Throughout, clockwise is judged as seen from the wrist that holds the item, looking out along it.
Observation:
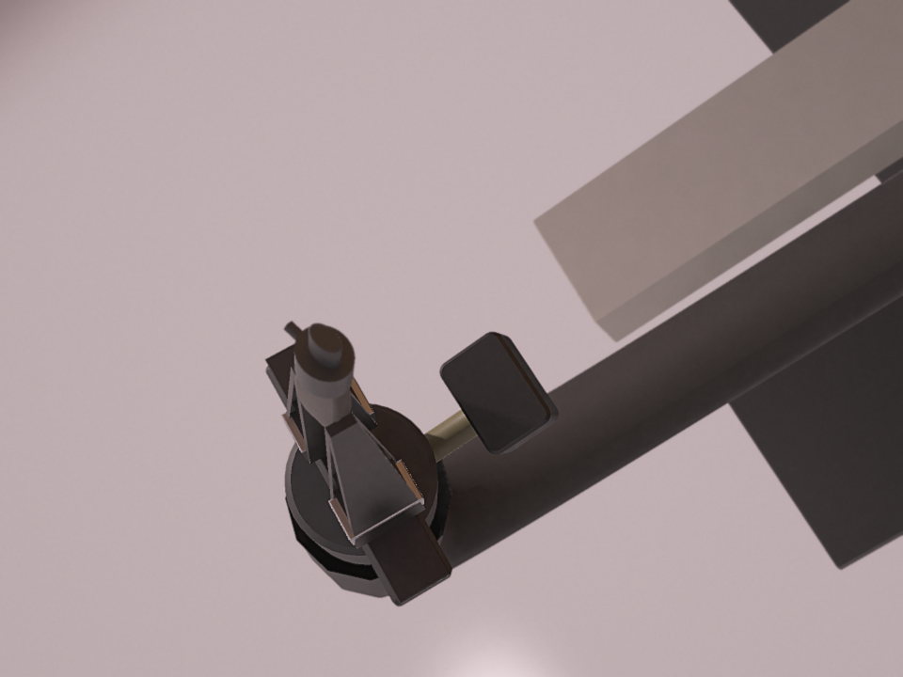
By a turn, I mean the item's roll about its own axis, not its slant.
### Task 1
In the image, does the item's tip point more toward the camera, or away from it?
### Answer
Toward
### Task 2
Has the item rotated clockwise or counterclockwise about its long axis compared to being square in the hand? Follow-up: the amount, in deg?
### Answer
Clockwise, 17 deg
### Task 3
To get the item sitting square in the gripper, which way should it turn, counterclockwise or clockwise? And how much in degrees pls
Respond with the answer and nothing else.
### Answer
Counterclockwise, 17 deg
